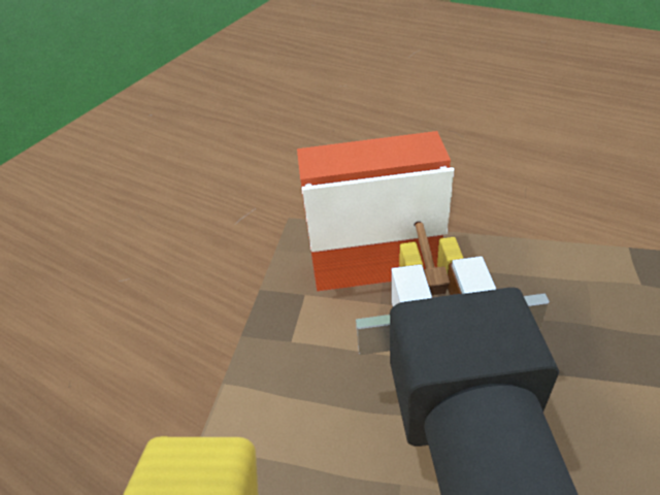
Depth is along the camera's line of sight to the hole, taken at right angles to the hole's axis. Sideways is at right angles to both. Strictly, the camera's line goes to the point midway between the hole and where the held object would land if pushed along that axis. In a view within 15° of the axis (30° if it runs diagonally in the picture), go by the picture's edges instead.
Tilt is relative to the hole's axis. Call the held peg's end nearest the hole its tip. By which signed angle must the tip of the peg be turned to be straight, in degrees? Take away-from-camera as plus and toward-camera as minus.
+13.9°
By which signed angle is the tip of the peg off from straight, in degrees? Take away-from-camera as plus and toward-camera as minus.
-13.9°
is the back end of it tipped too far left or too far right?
left
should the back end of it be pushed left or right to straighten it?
right
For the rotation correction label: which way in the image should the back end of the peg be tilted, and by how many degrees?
Right, 3.5°
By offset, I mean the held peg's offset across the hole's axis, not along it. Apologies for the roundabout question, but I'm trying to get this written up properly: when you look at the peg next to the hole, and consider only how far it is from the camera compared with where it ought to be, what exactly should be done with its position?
Move it farther from the camera
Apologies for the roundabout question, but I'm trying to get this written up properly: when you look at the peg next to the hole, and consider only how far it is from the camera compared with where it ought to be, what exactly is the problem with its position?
It's too close to the camera
